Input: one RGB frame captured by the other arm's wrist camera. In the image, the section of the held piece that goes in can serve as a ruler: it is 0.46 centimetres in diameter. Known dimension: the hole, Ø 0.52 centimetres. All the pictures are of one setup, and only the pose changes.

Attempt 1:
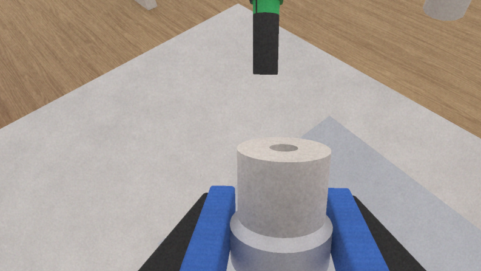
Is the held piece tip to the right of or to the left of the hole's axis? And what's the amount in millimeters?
3.7 mm left
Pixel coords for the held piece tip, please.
[265, 74]
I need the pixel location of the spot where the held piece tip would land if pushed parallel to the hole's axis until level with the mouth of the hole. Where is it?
[264, 140]

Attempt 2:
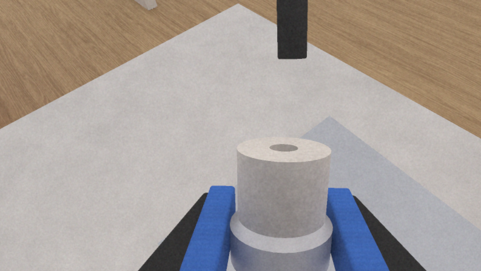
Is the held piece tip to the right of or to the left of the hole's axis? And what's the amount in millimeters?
0.8 mm right
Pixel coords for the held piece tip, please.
[292, 58]
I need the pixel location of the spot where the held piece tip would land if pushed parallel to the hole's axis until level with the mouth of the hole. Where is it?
[288, 151]

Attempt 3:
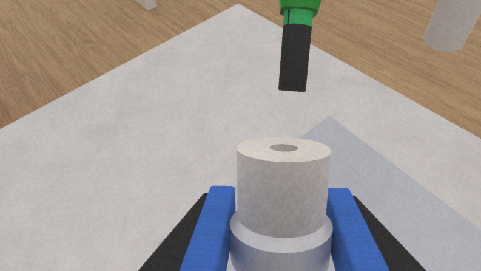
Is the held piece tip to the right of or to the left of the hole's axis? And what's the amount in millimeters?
1.0 mm right
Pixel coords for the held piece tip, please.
[291, 91]
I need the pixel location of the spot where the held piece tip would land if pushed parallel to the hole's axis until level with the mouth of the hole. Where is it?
[289, 149]

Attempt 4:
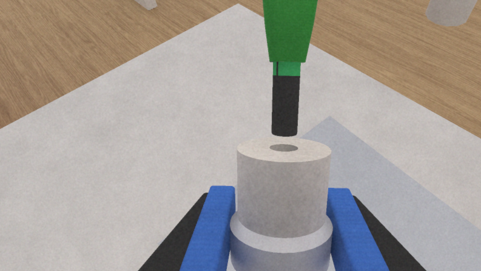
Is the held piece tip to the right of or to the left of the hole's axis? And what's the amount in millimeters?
0.0 mm
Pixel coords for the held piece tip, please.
[284, 133]
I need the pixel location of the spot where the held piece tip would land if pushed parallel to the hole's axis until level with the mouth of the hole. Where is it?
[283, 147]

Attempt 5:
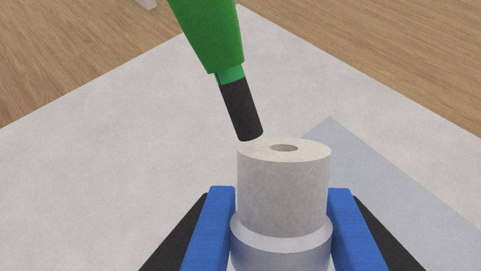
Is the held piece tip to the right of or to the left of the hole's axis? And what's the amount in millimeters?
5.9 mm left
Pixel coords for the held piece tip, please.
[251, 135]
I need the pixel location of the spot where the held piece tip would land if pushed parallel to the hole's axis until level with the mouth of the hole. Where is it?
[251, 148]

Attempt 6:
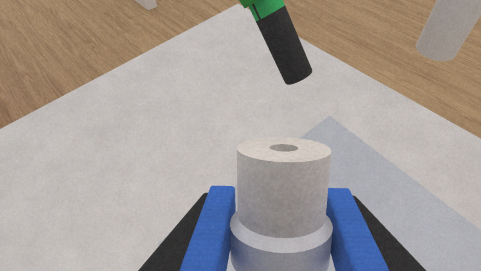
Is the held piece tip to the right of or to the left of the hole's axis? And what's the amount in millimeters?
2.0 mm right
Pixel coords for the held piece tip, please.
[299, 77]
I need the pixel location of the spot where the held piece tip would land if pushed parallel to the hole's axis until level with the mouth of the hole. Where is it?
[295, 153]

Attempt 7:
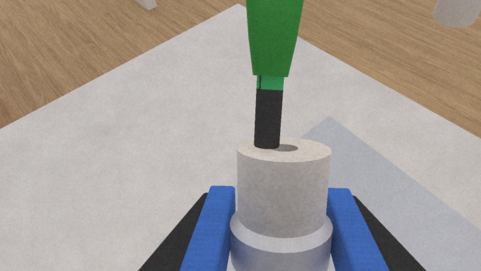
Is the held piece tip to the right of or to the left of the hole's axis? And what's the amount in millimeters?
3.1 mm left
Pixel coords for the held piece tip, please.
[266, 146]
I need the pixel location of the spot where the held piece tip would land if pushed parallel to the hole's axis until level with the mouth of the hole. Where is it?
[266, 147]

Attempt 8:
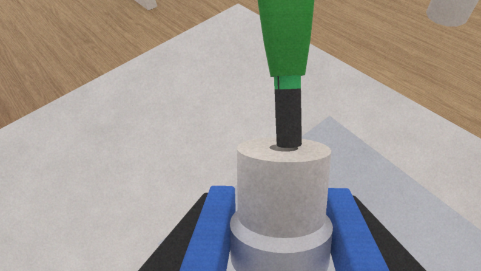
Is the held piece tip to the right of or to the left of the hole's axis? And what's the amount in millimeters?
1.0 mm right
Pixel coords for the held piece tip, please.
[289, 145]
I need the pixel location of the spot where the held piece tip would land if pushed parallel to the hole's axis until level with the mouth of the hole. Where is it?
[289, 147]
